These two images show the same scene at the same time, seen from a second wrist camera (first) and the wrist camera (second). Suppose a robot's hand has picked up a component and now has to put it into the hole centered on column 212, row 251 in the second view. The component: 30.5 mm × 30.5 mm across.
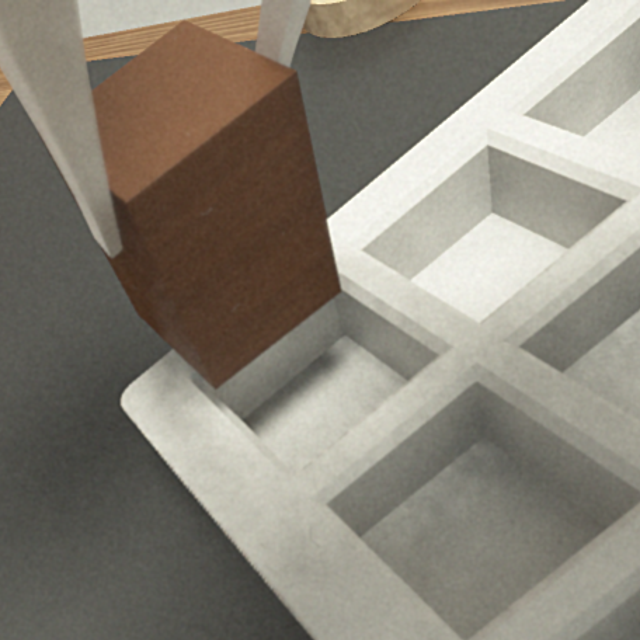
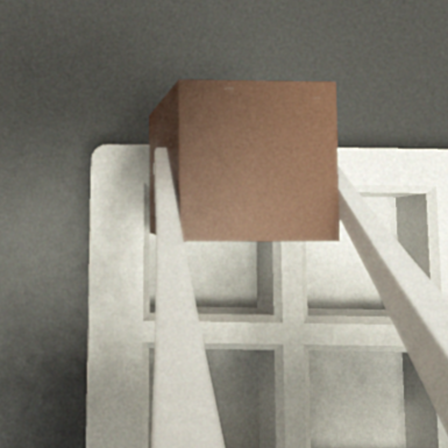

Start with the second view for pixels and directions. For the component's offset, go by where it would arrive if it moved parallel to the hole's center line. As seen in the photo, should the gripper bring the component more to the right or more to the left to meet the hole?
It should bring it more to the right.

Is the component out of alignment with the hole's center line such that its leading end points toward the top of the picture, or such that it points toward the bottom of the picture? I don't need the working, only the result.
Up

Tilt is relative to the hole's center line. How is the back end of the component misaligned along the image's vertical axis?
Tilted down

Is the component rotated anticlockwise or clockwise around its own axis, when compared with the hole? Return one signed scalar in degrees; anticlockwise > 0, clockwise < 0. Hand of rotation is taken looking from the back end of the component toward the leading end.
+1

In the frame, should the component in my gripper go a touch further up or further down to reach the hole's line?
down

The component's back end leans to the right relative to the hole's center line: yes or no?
Yes

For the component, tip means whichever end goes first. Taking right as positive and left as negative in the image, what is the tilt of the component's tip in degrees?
-3°
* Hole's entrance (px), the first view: (309, 363)
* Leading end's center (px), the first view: (234, 304)
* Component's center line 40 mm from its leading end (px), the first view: (162, 116)
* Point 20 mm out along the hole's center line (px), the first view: (277, 287)
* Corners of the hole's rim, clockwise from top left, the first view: (198, 376), (324, 272), (438, 348), (292, 468)
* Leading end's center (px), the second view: (207, 174)
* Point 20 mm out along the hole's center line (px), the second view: (227, 253)
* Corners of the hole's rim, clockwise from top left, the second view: (150, 188), (273, 190), (275, 315), (149, 314)
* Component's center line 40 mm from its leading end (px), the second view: (255, 161)
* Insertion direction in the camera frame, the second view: [0.00, 0.12, 0.99]
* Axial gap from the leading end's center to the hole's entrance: 5.8 mm
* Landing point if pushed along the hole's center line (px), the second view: (203, 176)
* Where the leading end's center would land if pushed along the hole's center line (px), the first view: (243, 323)

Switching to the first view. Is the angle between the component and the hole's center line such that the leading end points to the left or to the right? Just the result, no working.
Left

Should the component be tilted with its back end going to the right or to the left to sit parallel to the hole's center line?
Left

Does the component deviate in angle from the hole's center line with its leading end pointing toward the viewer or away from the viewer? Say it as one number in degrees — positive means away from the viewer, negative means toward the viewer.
+1

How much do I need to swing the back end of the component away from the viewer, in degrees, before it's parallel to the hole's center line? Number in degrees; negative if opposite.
+1

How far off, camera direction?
18.3 mm too far from the camera.

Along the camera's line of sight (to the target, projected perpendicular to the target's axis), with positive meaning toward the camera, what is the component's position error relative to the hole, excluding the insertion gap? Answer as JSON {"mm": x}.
{"mm": -18.3}
